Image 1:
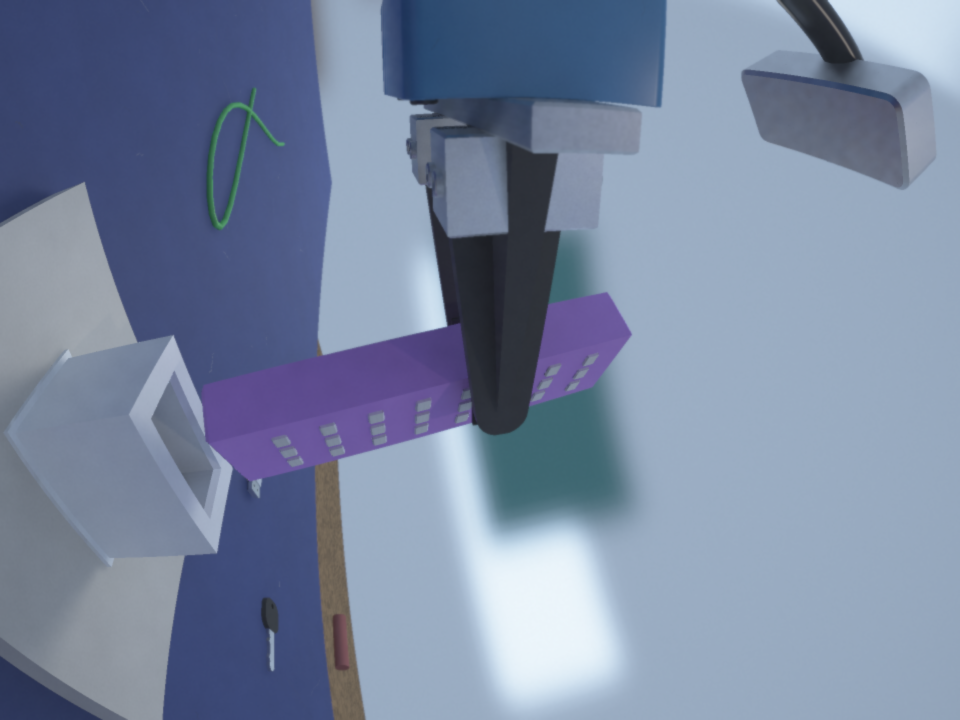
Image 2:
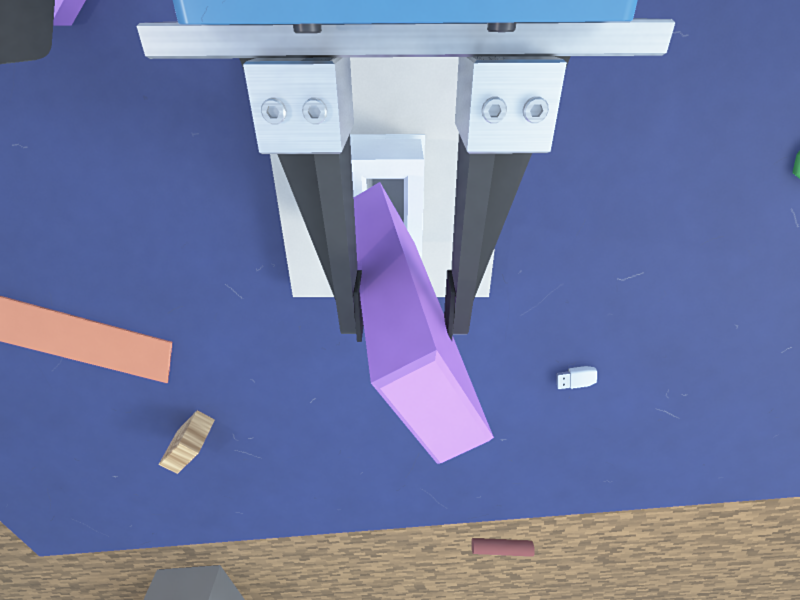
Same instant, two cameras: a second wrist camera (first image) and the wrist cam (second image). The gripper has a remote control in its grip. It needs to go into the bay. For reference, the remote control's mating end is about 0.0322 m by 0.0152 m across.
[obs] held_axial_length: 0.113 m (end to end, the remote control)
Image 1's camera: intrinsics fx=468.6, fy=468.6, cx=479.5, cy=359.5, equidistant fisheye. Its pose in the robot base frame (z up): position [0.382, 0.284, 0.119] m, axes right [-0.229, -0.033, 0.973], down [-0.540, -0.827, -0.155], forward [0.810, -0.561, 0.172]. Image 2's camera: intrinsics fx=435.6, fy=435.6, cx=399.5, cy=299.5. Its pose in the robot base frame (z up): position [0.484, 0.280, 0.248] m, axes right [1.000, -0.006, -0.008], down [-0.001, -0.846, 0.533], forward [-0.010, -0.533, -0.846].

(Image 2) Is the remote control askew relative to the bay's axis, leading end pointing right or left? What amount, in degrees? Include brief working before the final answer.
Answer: Leading end at [382, 221]
50 mm back along its center line: [398, 276]
If it were straight, that would be at [376, 277]
The difference has a component of 21.9 px right
At about 2.94 px/mm, that's 21.9 / 2.94 = 7.4 mm
Its back end leans asin(7.4 / 50) = 9° that way, so its leading end points left
So: 9° left

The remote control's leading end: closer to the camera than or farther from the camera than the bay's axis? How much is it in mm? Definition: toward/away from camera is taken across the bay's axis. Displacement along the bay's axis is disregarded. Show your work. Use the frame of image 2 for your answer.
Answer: Image 2: leading end at [382, 221], bay at [385, 216]
Image 1: leading end at [223, 438], bay at [190, 447]
Let g be the gap along the axis, d the offset away from image 2's camera, and s the offset to the right in image 2
s ≈ -1.1 mm
In image 2 it looks 2.4 mm out along the axis: 0.37 g + 0.93 d + 0.01 s = 2.4
In image 1 it looks 9.4 mm out along the axis: 0.89 g + 0.24 d + 0.38 s = 9.4
Solving: g = 11.6 mm, d = -2.0 mm
So: 2.0 mm closer

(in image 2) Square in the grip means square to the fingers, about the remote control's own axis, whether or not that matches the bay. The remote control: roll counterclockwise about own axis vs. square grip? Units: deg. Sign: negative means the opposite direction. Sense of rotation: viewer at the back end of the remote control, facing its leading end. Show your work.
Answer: Across its leading end, its midline runs from [370, 228] to [395, 214]
Square in the fingers, that would run from [368, 222] to [396, 220]
So it's rolled about 28° counterclockwise
So: 28

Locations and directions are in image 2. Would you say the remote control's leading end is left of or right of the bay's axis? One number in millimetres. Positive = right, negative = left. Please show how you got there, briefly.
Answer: Leading end at [382, 221], bay at [385, 216]
Gap along the axis ≈ 11.6 mm
Pushed straight in, it lands at [383, 211]
Its miss has a component of 2.5 px left
Scale that way ≈ 2.18 px/mm
Offset = 2.5 / 2.18 = 1.1 mm
So: -1.1

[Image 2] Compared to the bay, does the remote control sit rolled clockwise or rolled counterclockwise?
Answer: Counterclockwise

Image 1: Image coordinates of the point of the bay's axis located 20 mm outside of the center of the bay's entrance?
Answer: [255, 438]

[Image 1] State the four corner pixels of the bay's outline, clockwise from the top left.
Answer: [174, 379], [218, 468], [208, 510], [155, 419]

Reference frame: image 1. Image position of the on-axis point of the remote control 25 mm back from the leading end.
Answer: [311, 416]

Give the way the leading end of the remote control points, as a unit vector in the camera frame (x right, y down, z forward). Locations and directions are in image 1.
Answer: [-0.93, 0.23, -0.29]

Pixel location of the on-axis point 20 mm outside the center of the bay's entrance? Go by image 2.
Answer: [383, 233]

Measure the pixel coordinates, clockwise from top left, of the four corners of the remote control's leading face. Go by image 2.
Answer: [352, 200], [378, 185], [410, 240], [386, 254]

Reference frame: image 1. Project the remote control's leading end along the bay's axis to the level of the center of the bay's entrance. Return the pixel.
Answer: [186, 443]
